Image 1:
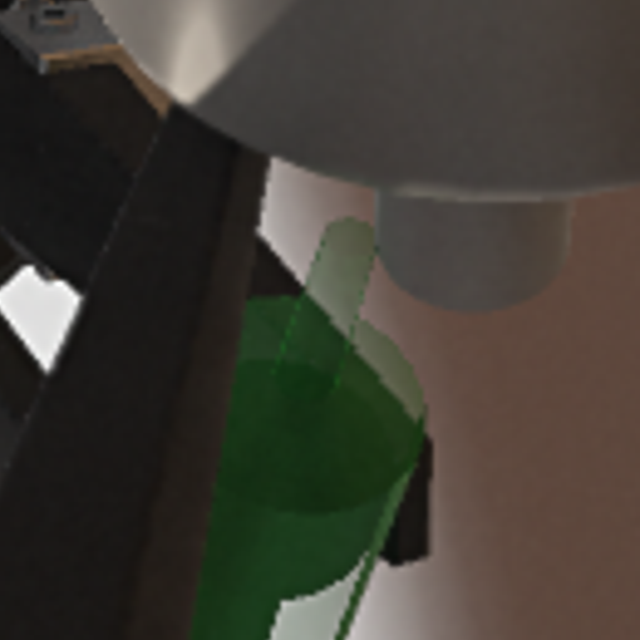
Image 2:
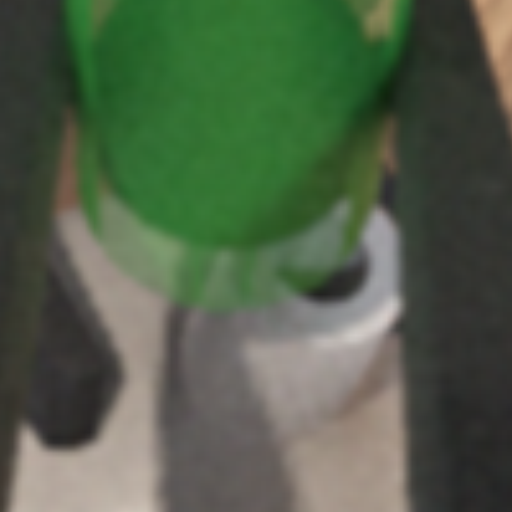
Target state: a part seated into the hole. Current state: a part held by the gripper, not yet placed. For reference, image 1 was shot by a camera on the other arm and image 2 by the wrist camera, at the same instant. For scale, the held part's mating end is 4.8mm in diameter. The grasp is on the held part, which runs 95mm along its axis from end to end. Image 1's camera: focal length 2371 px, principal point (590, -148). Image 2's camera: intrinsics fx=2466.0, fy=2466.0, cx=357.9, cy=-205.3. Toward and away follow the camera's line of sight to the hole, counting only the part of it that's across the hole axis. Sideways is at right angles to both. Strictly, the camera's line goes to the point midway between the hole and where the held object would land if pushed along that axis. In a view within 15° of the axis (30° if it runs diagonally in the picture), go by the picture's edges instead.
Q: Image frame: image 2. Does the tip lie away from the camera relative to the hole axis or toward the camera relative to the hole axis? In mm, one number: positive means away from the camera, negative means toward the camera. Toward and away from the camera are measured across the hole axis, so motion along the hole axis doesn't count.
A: -6.5
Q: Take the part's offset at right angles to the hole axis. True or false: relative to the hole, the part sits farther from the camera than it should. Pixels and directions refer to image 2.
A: False
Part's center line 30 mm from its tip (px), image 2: (233, 81)
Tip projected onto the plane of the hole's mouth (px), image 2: (220, 293)
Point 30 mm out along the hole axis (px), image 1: (460, 495)
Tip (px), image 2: (221, 290)
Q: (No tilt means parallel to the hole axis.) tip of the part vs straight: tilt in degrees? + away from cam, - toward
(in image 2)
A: +9°
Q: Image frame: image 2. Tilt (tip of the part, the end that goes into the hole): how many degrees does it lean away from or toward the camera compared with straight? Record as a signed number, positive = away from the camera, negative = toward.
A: 9°
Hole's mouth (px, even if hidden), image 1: (472, 239)
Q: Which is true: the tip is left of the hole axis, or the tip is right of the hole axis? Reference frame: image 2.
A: Left
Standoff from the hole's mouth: 0.5 mm
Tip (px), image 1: (351, 238)
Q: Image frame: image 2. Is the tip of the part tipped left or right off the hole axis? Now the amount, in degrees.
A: Right, 9 degrees
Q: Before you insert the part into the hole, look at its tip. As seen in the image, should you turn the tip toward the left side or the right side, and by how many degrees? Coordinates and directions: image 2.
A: The left side, 9 degrees
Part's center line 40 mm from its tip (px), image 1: (242, 567)
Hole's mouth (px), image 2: (321, 257)
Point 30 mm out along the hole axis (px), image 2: (441, 25)
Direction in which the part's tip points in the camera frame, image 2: [-0.07, 0.59, 0.81]
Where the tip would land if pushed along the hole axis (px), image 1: (351, 233)
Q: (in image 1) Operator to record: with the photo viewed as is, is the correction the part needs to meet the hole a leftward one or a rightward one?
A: Rightward
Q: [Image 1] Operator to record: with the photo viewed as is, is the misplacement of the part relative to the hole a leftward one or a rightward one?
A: Leftward
